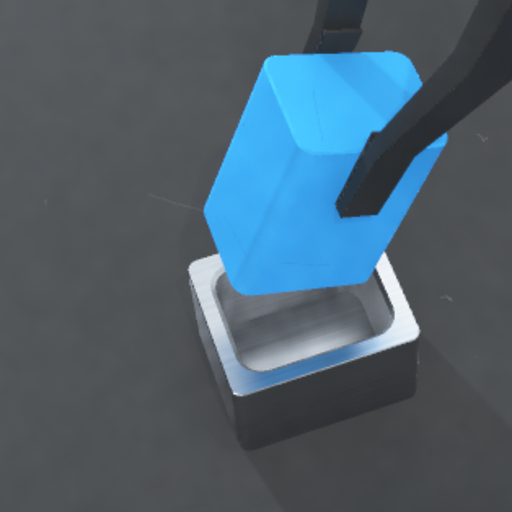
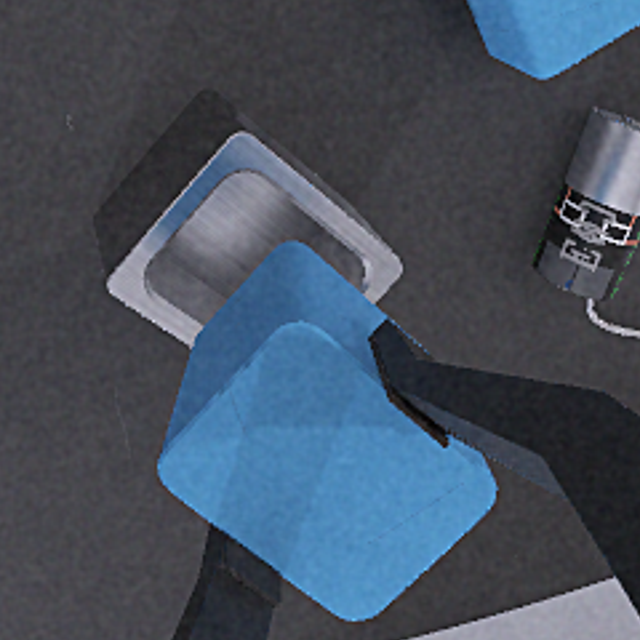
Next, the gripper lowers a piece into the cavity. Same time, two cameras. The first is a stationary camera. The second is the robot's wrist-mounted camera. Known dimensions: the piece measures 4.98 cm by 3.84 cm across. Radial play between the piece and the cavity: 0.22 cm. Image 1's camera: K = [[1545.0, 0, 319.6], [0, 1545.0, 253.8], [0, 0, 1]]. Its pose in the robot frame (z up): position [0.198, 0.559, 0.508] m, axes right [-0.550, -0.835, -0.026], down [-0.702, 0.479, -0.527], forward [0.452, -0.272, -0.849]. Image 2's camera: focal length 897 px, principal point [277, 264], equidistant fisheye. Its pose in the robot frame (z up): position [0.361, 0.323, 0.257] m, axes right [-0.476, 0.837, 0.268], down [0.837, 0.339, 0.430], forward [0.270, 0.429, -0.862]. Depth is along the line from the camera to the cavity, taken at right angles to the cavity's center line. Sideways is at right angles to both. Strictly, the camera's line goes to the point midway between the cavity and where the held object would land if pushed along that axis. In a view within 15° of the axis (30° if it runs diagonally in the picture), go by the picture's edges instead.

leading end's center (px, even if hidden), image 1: [286, 243]
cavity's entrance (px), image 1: [301, 299]
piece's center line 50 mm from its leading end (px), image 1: [336, 142]
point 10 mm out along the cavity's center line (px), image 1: [300, 284]
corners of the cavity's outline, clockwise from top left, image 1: [209, 273], [354, 227], [397, 326], [246, 374]
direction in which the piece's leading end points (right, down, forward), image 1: [-0.31, 0.60, 0.74]
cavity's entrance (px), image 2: [261, 277]
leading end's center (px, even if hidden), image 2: [314, 357]
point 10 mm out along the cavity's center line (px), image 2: [271, 294]
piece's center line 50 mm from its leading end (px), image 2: [324, 440]
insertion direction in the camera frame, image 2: [-0.27, -0.43, 0.86]
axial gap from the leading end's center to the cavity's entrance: 38.9 mm
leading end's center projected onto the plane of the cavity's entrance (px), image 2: [271, 284]
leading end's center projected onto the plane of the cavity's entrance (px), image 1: [291, 302]

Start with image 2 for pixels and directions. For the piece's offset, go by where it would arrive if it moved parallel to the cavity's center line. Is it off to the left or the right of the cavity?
right

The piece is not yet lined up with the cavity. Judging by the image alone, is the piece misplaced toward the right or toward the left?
Toward the right

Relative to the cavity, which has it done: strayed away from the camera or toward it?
away

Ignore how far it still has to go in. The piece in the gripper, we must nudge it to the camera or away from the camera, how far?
To the camera, 3.5 mm.

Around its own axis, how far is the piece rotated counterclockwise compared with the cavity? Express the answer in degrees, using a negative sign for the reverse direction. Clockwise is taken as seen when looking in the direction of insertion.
0.0

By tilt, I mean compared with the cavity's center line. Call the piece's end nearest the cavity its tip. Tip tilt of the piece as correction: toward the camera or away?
As correction, the tip should be tilted 19.7° toward the camera.

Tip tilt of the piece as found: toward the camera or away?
As found, the tip is tilted 19.7° away from the camera.

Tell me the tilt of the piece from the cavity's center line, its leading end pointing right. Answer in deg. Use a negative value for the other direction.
7.2

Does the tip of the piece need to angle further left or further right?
Further left
